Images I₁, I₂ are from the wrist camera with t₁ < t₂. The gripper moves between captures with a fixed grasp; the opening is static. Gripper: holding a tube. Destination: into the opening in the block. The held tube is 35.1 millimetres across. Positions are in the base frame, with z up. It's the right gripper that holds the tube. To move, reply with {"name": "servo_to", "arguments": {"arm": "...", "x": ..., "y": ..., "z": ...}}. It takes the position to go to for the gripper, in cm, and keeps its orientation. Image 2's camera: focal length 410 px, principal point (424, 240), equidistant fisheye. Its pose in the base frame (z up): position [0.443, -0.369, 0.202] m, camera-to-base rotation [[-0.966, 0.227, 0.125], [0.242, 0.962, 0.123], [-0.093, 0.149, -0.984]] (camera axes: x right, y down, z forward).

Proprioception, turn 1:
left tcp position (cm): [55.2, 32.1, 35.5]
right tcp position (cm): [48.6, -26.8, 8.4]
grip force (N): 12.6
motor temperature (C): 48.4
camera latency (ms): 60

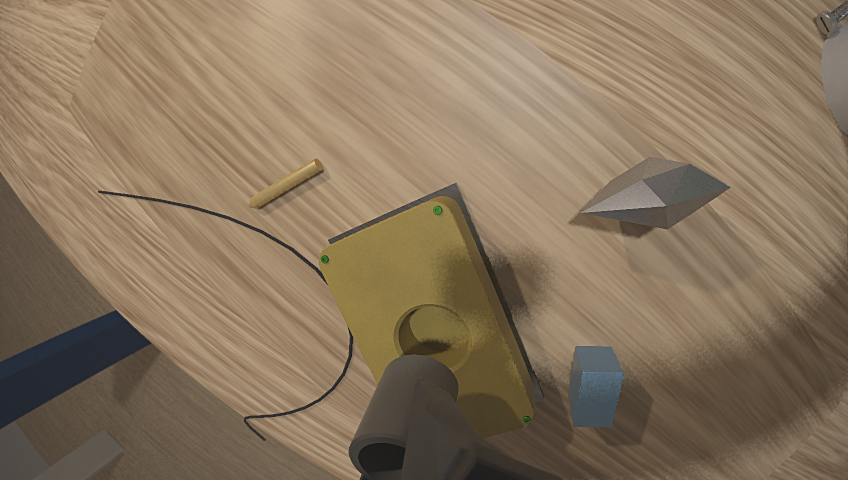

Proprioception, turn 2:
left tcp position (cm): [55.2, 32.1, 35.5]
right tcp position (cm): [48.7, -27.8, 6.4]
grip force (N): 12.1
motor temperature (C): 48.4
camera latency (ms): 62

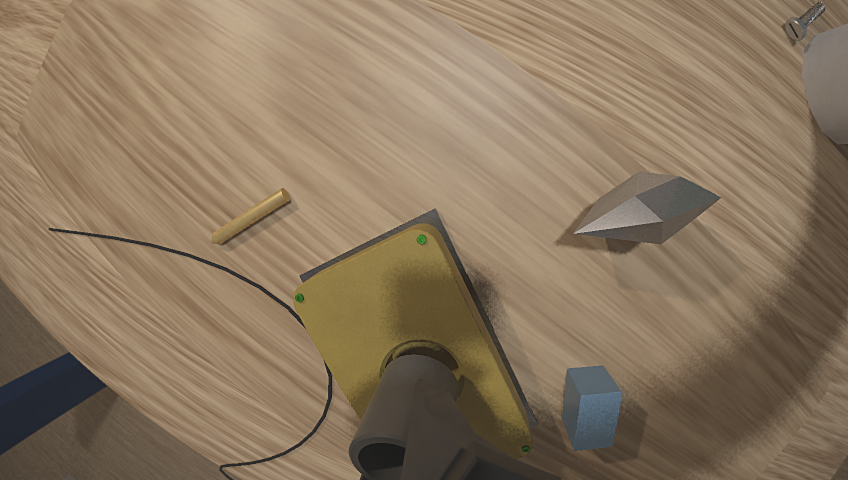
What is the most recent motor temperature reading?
48.4 C

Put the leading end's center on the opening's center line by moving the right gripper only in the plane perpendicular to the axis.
{"name": "servo_to", "arguments": {"arm": "right", "x": 48.7, "y": -27.8, "z": 6.4}}

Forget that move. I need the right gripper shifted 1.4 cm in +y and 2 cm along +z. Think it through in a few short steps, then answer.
Now at [48.7, -27.8, 6.4]
Move by [0.0, 1.4, 2.0]
x: 48.7 + 0.0 = 48.7
y: -27.8 + 1.4 = -26.4
z: 6.4 + 2.0 = 8.4
Answer: {"name": "servo_to", "arguments": {"arm": "right", "x": 48.7, "y": -26.4, "z": 8.4}}
